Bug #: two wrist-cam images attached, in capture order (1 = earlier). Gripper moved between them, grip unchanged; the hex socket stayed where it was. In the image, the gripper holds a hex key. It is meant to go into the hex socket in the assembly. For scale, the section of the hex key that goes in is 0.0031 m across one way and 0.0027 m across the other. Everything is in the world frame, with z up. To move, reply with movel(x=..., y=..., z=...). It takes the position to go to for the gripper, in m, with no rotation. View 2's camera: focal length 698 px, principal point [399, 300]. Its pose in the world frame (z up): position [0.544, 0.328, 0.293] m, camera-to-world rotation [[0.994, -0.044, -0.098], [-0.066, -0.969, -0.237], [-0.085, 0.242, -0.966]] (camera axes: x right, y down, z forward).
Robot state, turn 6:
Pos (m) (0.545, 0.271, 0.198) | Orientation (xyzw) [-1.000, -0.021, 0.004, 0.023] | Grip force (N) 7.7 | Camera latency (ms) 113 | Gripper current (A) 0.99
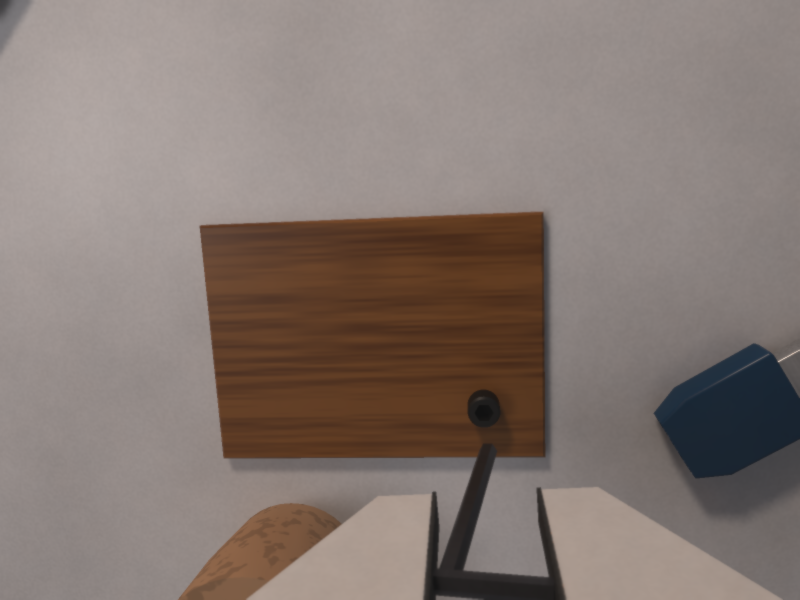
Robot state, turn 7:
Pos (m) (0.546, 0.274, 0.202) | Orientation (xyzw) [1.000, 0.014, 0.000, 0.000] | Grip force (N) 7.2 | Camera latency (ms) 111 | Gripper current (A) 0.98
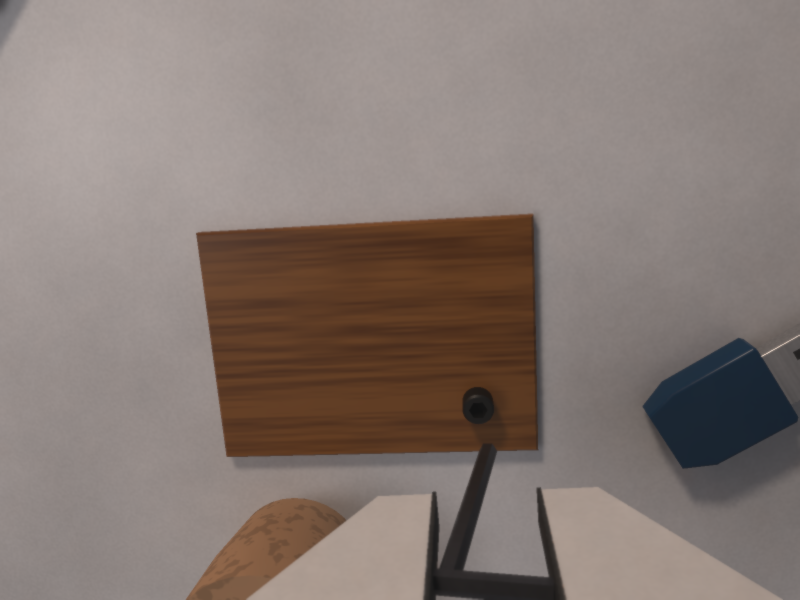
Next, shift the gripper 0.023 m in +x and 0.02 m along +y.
movel(x=0.569, y=0.294, z=0.202)

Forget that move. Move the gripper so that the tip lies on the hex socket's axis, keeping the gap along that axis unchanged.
movel(x=0.545, y=0.273, z=0.202)

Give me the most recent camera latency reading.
111 ms

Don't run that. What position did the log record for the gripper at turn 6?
(0.545, 0.271, 0.198)
